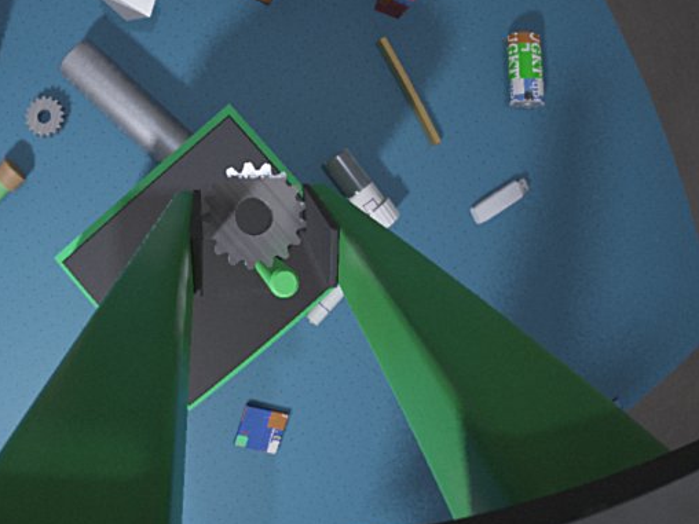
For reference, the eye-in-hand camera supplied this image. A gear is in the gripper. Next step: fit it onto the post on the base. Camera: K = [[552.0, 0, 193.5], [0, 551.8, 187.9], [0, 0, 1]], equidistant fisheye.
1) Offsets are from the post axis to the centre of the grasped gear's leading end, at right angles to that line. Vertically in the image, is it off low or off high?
High
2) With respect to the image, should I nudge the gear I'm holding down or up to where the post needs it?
down
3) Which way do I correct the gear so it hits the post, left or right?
right
